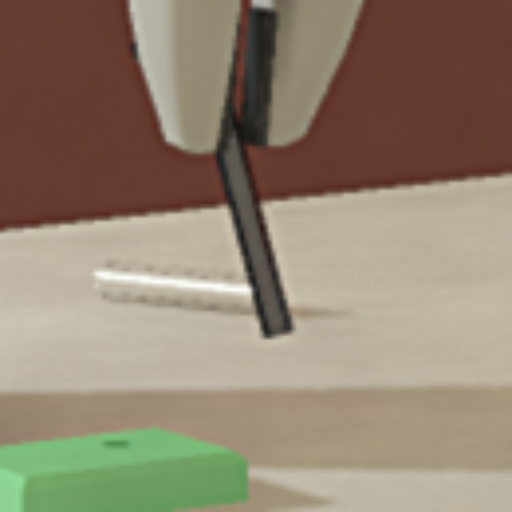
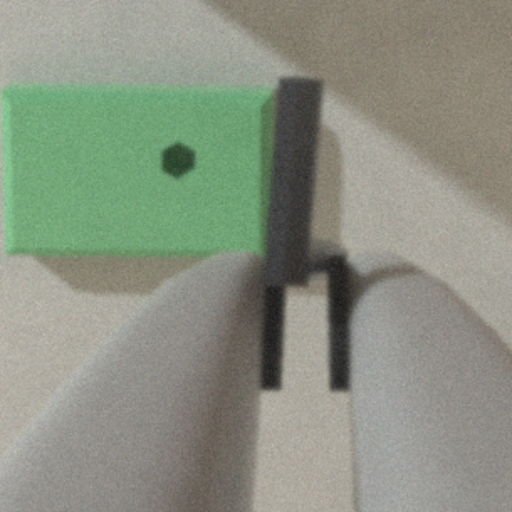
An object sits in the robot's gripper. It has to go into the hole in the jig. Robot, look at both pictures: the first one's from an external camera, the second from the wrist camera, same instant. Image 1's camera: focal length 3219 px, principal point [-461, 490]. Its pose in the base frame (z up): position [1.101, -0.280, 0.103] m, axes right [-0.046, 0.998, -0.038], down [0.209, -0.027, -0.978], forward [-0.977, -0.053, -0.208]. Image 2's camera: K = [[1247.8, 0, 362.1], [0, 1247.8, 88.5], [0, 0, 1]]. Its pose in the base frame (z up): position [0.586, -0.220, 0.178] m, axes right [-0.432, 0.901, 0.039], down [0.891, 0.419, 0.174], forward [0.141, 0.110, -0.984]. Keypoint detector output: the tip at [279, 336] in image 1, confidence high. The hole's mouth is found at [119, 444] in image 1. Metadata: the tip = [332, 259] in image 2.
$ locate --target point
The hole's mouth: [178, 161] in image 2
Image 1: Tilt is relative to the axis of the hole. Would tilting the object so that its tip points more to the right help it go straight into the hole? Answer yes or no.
no

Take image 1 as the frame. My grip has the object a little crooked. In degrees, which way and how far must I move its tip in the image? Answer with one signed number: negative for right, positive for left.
15°

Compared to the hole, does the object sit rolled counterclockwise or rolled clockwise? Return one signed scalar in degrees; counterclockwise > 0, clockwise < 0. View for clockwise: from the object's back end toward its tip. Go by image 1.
-3

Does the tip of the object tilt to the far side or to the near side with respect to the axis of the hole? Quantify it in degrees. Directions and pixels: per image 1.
12° to the near side

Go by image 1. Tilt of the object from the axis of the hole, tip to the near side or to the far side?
near side
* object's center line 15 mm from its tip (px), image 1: [253, 237]
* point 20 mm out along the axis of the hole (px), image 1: [118, 310]
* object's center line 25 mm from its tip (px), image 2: [312, 259]
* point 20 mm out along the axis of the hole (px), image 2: [161, 198]
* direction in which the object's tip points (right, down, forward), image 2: [0.06, 0.13, 0.99]
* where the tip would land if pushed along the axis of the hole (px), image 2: [331, 225]
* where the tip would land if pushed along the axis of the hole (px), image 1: [278, 439]

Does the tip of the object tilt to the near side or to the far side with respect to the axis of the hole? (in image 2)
far side

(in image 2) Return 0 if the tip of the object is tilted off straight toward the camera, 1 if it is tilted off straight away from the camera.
1
